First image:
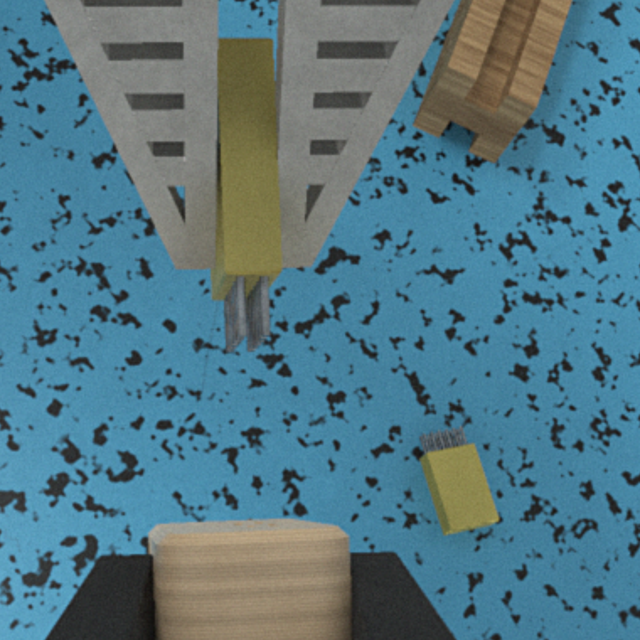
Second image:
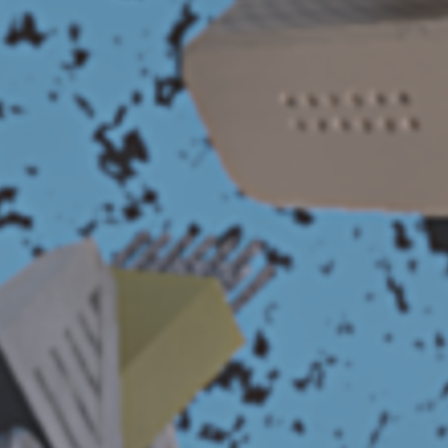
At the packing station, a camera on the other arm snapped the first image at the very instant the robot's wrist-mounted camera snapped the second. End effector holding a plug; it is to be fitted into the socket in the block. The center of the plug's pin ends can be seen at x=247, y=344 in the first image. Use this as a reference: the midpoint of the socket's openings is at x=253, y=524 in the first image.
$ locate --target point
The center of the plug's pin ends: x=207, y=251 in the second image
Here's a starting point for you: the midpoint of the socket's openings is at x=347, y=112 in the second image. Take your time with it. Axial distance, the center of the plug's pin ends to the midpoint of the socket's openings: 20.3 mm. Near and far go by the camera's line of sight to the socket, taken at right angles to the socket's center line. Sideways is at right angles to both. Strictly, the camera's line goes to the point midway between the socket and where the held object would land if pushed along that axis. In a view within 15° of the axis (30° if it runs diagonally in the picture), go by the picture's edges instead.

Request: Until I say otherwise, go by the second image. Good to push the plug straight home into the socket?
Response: Yes. It's lined up and straight, so guide it straight in.
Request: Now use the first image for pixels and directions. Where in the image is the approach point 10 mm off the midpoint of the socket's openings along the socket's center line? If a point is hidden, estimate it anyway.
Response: x=250, y=435
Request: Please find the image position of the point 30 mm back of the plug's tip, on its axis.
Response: x=236, y=79
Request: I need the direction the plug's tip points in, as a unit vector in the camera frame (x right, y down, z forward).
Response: [0.04, 1.00, -0.01]
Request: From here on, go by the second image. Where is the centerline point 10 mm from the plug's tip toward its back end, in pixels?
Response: x=129, y=328
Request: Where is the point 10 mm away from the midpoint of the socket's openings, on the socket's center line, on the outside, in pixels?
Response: x=281, y=178
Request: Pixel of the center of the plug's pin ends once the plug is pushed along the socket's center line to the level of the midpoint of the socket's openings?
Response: x=347, y=112
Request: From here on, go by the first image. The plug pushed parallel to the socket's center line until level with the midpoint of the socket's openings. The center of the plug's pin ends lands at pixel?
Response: x=254, y=524
